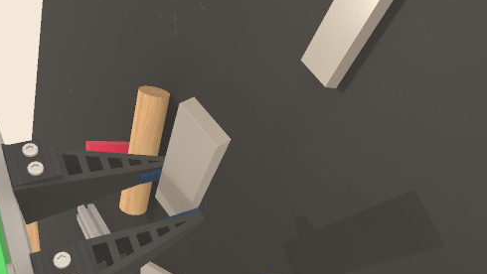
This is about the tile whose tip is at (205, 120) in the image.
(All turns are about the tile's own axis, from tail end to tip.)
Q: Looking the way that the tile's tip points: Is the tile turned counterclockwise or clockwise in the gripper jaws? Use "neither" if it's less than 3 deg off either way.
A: clockwise
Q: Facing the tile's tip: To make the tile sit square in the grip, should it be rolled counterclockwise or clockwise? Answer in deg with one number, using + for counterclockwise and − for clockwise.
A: -14.2
